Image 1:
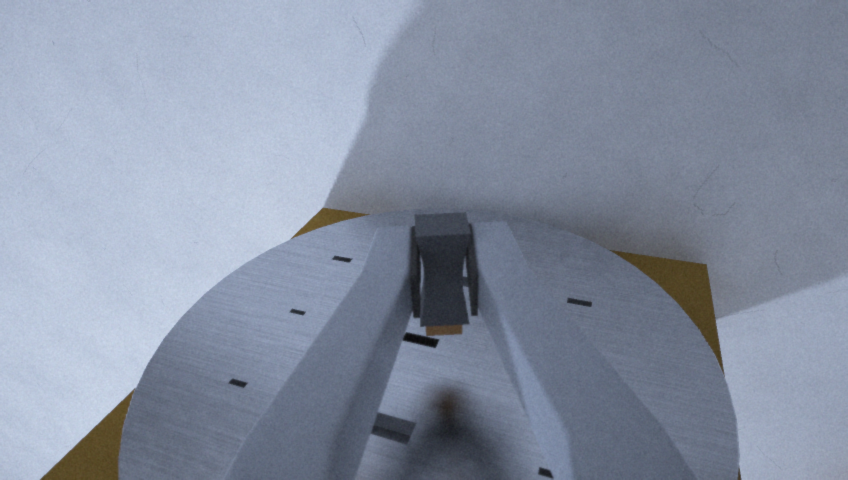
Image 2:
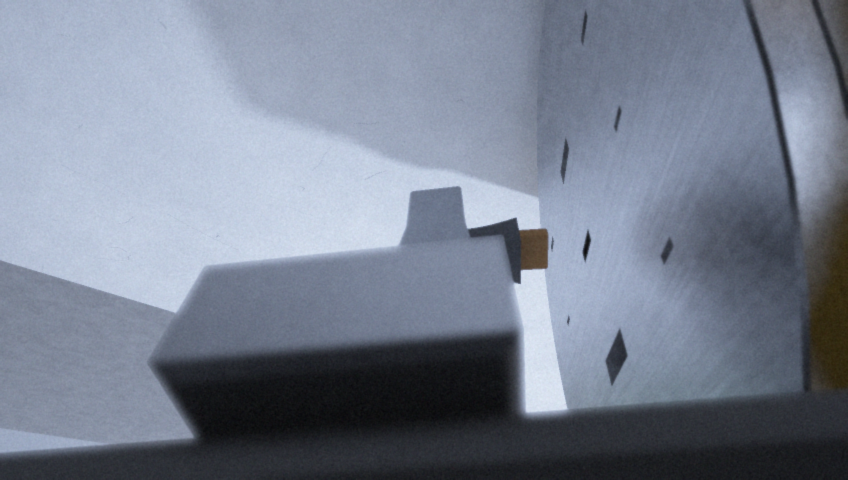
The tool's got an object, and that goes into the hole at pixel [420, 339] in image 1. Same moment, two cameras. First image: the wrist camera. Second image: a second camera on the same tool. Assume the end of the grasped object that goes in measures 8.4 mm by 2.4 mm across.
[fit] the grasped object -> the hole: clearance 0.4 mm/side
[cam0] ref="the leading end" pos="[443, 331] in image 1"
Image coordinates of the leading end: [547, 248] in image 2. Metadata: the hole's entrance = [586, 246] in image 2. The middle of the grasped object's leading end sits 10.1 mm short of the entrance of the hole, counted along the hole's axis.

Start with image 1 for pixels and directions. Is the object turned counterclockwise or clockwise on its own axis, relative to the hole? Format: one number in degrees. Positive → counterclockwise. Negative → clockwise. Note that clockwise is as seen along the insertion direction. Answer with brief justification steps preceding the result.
Across its leading end, its midline runs from [426, 332] to [461, 331]
Matched to the hole, that would run from [427, 328] to [460, 335]
So it's rolled about 22° counterclockwise
So: 22
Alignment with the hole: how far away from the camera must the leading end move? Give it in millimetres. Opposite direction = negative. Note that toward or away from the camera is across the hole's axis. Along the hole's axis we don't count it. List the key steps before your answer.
Image 1: leading end at [443, 331], hole at [420, 339]
Image 2: leading end at [547, 248], hole at [586, 246]
Let g be the gap along the axis, d the offset away from image 1's camera, and s the offset to the right in image 1
s ≈ 5.8 mm
In image 1 it looks 1.4 mm out along the axis: 0.71 g + 0.7 d - 0.02 s = 1.4
In image 2 it looks 7.7 mm out along the axis: 0.97 g + 0.18 d - 0.13 s = 7.7
Solving: g = 10.2 mm, d = -8.2 mm
So: 8.2
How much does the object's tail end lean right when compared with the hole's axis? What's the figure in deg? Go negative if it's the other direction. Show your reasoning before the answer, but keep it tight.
Leading end at [443, 331]
20 mm back along its center line: [442, 259]
If it were straight, that would be at [441, 261]
The difference has a component of 1.4 px right
At about 4.76 px/mm, that's 1.4 / 4.76 = 0.3 mm
Its tail end leans asin(0.3 / 20) = 1° that way, so its leading end points left
So: 1
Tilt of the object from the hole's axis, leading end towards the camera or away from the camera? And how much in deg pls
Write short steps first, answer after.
If it were straight, the object would be seen about 46° from end-on
It's seen about 48° from end-on
Its tail end leans 48 - 46 = 2° away from the camera, so its leading end points towards the camera
So: 2 deg towards
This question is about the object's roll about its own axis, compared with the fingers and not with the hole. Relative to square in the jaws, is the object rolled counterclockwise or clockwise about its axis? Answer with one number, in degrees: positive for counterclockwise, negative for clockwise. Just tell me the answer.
2
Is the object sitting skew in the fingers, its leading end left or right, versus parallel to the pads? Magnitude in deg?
1 deg left
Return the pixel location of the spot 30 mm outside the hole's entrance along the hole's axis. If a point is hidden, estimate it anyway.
[413, 242]
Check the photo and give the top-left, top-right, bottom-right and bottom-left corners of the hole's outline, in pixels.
[406, 331], [439, 339], [435, 348], [401, 340]
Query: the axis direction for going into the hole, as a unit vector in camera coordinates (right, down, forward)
[0.05, 0.83, 0.55]
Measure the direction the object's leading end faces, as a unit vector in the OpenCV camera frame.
[0.04, 0.85, 0.52]
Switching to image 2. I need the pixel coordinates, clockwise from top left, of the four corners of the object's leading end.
[547, 229], [548, 235], [547, 267], [546, 261]
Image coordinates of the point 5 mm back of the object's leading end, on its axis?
[522, 250]
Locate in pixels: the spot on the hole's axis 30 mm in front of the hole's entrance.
[452, 257]
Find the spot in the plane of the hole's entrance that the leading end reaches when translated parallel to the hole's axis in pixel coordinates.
[597, 244]
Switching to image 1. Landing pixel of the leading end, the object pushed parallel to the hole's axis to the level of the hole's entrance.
[445, 362]
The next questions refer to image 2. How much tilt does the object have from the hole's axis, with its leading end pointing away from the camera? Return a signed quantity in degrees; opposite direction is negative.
-1
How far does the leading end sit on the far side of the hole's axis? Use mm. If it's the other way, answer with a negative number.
-10.0
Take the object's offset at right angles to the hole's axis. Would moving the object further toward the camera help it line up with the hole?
No
